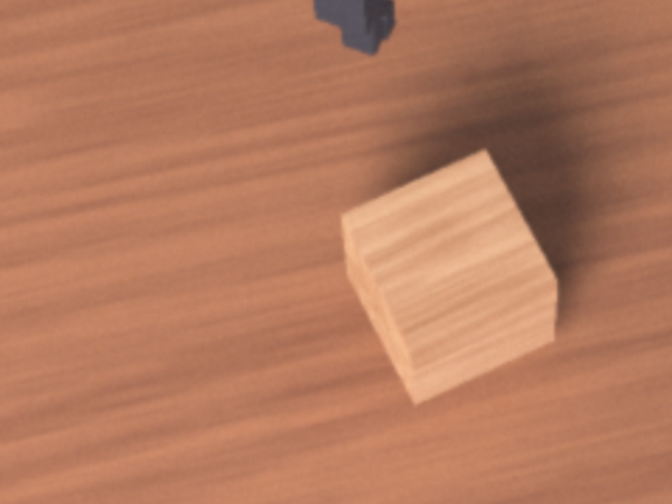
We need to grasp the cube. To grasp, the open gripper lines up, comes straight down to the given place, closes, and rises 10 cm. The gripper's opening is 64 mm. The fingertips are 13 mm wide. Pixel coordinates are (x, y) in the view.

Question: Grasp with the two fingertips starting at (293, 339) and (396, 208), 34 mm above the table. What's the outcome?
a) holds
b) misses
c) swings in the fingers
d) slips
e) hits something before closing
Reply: e
